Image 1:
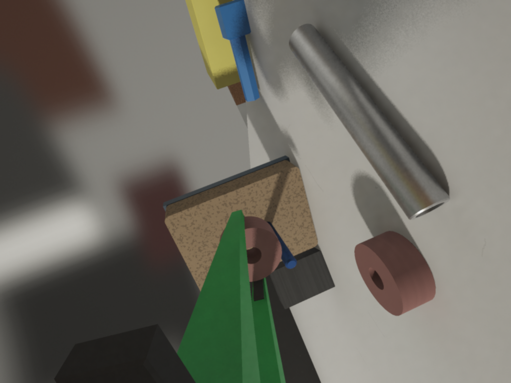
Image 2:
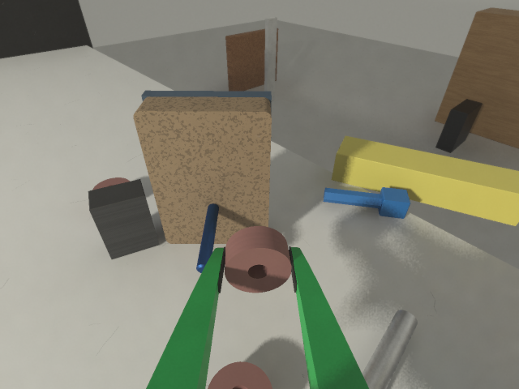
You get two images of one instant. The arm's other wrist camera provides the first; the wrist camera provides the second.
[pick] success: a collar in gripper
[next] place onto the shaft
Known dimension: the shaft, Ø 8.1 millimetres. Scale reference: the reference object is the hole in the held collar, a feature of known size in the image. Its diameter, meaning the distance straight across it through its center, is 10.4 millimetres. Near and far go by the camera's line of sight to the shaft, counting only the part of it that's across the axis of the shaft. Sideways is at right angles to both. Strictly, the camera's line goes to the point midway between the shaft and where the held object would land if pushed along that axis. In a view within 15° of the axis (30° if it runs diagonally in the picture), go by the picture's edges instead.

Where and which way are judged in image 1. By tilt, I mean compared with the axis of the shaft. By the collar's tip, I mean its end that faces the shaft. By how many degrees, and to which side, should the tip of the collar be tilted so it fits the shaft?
2.3° to the left
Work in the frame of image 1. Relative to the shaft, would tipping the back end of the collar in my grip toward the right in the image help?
Yes
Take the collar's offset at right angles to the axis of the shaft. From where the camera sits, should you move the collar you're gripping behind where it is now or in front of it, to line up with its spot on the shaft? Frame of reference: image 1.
Behind
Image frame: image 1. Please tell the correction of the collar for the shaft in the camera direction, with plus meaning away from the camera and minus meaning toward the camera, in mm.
+34.2 mm
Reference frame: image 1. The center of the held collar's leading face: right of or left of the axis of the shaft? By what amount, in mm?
17.3 mm left
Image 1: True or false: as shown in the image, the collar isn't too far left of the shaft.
False
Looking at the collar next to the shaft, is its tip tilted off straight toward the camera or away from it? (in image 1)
Its tip is tilted off away from the camera.
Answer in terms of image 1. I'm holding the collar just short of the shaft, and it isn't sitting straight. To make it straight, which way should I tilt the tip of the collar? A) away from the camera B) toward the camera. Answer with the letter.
B
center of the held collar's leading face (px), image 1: (247,241)
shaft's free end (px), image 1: (291,264)
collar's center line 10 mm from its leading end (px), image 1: (250,250)
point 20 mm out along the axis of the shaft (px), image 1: (304,284)
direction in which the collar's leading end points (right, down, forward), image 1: [-0.19, -0.32, 0.93]
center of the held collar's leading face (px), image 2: (256,248)
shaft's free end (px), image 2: (202,270)
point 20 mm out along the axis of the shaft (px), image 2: (197,300)
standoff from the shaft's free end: 3.0 mm
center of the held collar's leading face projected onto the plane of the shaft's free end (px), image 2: (256,244)
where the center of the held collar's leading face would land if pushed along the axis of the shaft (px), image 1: (246,239)
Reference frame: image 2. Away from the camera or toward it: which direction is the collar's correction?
Away from the camera.
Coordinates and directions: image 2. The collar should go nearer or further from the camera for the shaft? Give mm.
Further, 25.3 mm.
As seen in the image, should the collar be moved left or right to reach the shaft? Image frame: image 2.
Left
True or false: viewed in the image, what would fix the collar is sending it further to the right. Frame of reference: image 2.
False
